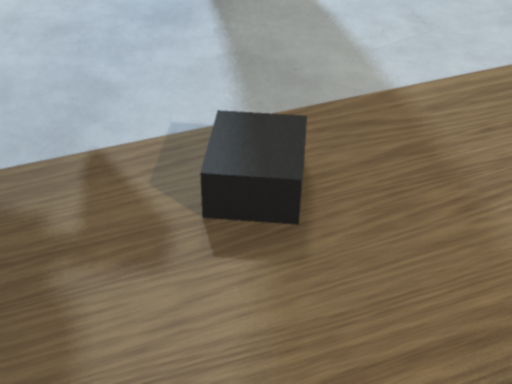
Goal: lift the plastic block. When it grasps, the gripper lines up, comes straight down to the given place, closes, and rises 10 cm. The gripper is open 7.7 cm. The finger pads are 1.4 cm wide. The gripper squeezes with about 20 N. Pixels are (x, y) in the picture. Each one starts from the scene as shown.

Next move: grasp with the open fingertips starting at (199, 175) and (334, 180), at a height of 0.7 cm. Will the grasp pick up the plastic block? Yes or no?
Yes

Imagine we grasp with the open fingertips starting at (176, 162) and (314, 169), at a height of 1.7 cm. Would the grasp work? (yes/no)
yes

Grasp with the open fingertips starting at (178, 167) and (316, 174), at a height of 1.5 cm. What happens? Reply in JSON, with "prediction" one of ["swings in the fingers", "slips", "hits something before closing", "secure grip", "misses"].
{"prediction": "secure grip"}

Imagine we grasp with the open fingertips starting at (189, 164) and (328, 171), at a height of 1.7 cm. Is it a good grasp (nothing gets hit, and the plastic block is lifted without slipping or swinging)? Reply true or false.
true

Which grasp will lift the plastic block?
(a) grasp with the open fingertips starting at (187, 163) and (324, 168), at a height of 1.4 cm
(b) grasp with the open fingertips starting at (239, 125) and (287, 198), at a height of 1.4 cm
(a)

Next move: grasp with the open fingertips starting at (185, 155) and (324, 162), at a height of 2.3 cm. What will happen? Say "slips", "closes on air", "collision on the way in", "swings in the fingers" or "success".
success
